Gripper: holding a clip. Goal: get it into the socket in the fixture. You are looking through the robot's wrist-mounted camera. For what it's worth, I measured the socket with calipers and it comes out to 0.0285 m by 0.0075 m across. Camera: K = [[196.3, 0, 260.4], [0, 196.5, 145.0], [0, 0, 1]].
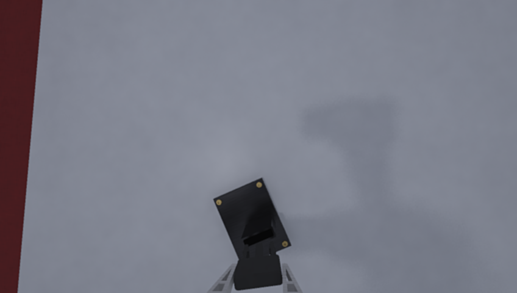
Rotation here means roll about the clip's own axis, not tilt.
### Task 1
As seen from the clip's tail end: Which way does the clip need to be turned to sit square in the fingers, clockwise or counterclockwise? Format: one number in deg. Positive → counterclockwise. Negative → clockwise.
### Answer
-5
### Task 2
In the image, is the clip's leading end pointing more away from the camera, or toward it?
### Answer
away
